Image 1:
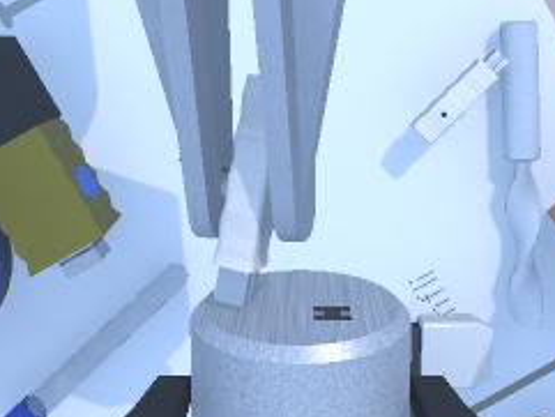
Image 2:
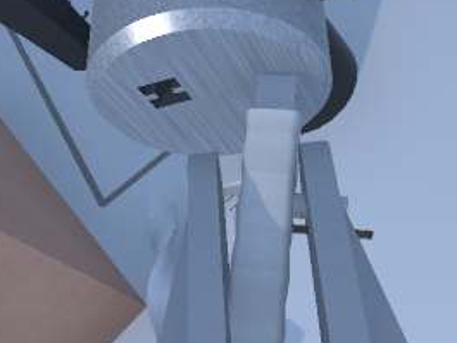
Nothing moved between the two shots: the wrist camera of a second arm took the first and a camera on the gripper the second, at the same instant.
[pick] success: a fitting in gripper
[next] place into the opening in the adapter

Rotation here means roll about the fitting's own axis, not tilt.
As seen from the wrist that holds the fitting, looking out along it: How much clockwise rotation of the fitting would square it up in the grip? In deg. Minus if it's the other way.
1.0
